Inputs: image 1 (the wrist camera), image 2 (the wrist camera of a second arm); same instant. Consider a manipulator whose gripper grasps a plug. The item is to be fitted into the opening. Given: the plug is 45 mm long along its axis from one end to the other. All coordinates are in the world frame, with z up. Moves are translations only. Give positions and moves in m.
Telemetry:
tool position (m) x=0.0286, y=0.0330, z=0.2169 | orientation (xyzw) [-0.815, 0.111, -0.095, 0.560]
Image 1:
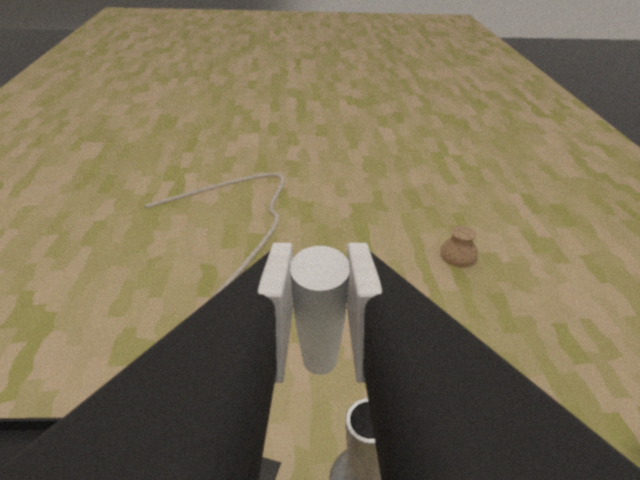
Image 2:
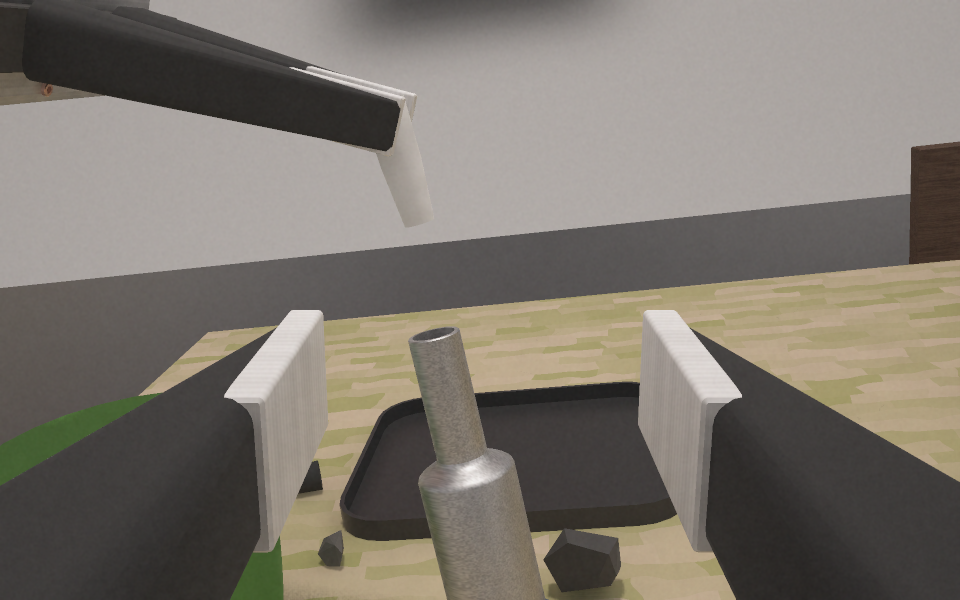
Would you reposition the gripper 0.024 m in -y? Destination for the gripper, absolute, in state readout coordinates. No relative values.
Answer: x=0.0286, y=0.0090, z=0.2169
